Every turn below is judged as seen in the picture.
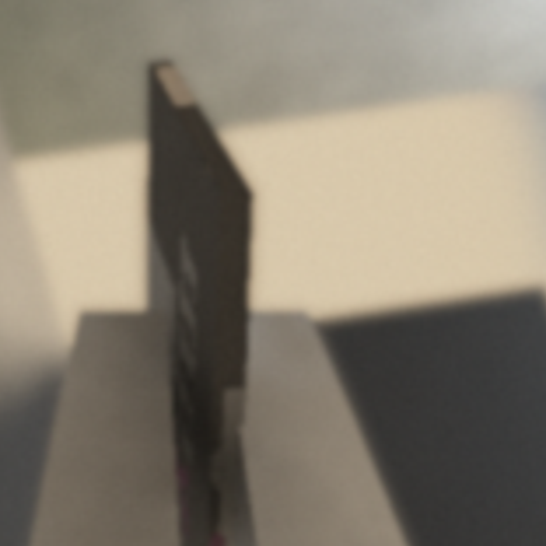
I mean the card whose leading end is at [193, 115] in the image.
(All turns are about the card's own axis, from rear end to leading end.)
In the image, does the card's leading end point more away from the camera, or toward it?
toward
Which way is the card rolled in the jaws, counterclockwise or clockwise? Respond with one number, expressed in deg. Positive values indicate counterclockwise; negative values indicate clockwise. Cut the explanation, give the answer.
9.3
